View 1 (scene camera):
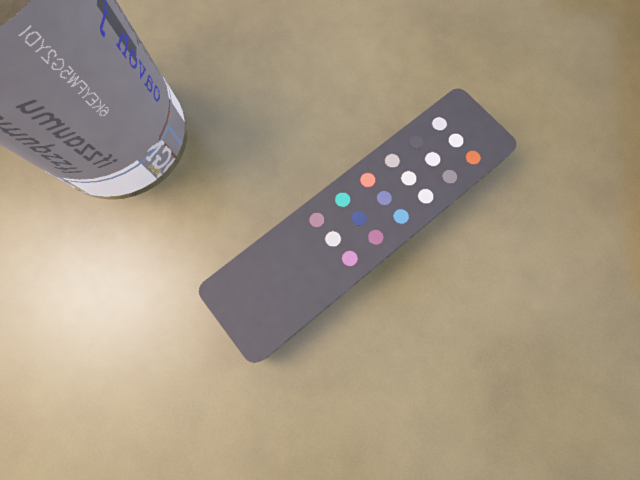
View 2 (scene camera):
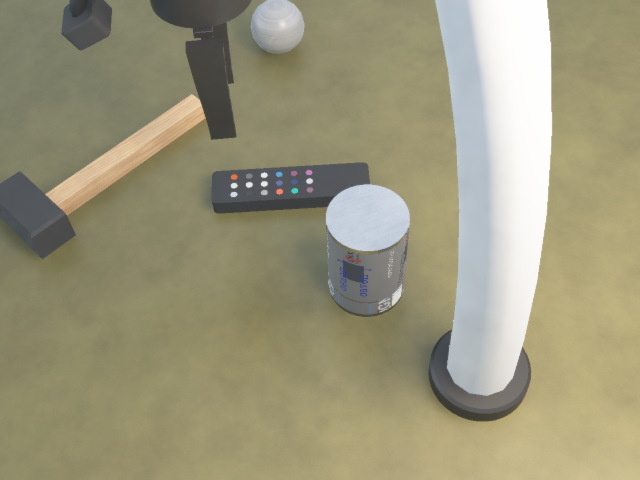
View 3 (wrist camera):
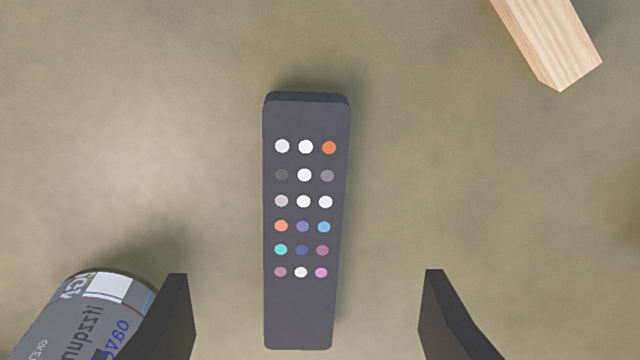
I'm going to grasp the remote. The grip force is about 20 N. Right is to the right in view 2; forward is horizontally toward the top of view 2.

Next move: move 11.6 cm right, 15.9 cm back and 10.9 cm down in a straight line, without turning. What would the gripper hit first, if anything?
The can
